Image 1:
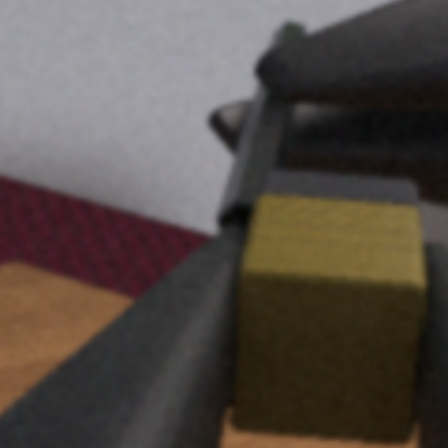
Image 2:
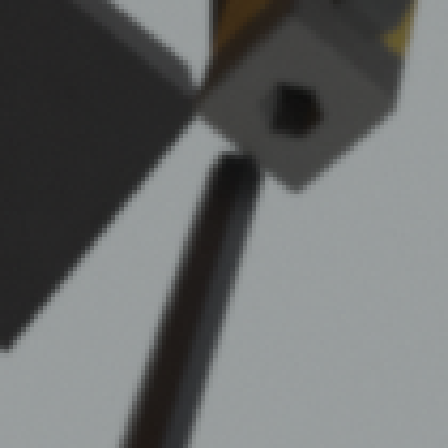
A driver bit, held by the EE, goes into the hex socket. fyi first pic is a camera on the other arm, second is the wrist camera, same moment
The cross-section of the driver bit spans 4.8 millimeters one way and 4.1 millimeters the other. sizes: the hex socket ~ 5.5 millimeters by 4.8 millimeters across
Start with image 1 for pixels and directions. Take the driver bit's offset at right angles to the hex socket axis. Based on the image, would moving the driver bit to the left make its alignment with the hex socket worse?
Yes
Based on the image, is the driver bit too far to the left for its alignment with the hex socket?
Yes
